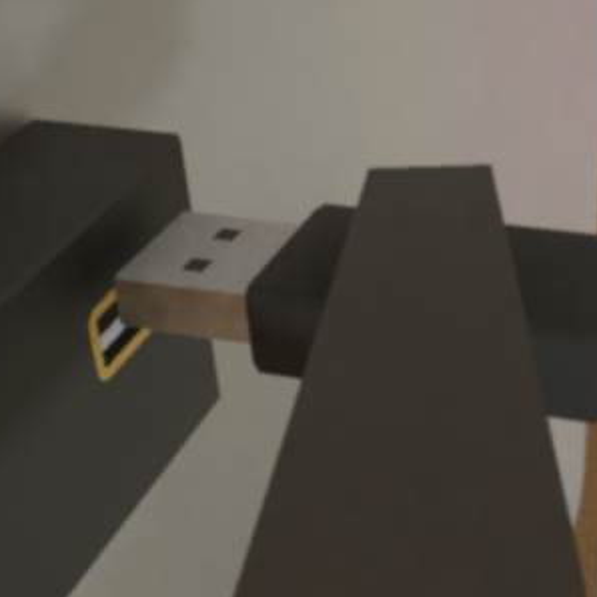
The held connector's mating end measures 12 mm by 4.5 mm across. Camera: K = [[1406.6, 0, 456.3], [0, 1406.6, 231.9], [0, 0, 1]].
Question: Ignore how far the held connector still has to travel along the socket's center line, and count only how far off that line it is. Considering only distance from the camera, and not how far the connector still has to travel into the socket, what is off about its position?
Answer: It is too close to the camera

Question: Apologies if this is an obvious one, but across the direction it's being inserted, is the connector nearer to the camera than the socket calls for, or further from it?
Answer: nearer

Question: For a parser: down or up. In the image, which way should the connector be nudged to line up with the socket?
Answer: down

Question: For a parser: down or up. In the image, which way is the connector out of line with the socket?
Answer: up

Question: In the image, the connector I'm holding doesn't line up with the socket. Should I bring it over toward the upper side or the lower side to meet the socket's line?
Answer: lower
